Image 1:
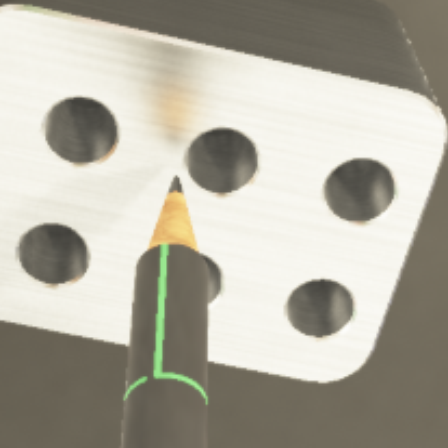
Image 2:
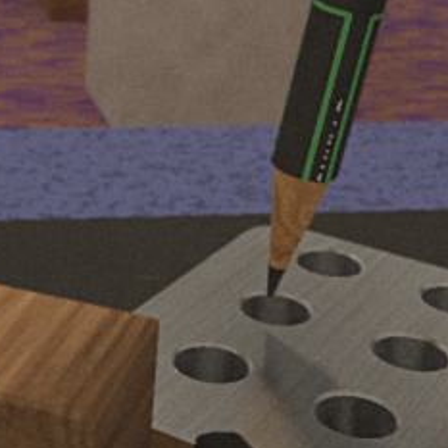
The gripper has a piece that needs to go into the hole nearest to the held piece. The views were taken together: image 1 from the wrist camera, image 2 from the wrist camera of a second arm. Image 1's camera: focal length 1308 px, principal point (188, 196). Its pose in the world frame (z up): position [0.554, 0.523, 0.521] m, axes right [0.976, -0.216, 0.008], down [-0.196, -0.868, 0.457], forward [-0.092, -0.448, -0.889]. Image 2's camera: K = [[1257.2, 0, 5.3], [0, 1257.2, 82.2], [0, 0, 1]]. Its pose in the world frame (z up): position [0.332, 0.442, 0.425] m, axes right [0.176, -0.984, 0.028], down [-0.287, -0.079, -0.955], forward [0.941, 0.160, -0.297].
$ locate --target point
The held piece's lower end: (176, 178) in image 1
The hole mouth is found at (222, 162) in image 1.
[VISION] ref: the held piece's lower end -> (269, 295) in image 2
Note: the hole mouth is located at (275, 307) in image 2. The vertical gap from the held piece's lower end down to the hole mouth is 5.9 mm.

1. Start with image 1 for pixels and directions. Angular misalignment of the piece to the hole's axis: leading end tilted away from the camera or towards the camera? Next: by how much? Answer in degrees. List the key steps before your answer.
Leading end at (176, 178)
50 mm back along its center line: (166, 390)
If it were straight, that would be at (176, 347)
The difference has a component of 45.2 px away from the camera
At about 6.25 px/mm, that's 45.2 / 6.25 = 7.2 mm
Its back end leans asin(7.2 / 50) = 8° that way, so its leading end points towards the camera
Answer: towards, 8°

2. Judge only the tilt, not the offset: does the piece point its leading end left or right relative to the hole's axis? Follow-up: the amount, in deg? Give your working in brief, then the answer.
Leading end at (176, 178)
50 mm back along its center line: (166, 390)
If it were straight, that would be at (176, 347)
The difference has a component of 11.9 px left
At about 7.53 px/mm, that's 11.9 / 7.53 = 1.6 mm
Its back end leans asin(1.6 / 50) = 2° that way, so its leading end points right
Answer: right, 2°

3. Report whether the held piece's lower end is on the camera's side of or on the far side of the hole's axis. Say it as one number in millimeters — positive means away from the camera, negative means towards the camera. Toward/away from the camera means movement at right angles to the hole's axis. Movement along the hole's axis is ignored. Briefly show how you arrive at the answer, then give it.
Image 1: leading end at (176, 178), hole at (222, 162)
Image 2: leading end at (269, 295), hole at (275, 307)
Let g be the gap along the axis, d the offset away from image 1's camera, and s the offset to the right in image 1
s ≈ -7.7 mm
In image 1 it looks 2.0 mm out along the axis: 0.43 g + 0.9 d + 0.04 s = 2.0
In image 2 it looks 1.9 mm out along the axis: 0.9 g - 0.05 d + 0.44 s = 1.9
Solving: g = 5.9 mm, d = -0.2 mm
Answer: -0.2

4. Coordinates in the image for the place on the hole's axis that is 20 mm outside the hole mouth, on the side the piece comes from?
(225, 218)

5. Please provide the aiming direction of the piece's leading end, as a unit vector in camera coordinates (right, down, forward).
[0.02, -0.58, 0.81]

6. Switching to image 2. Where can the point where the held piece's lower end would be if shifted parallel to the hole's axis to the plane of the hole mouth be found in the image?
(266, 326)

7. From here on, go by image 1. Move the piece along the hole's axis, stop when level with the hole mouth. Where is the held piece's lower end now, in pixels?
(176, 162)
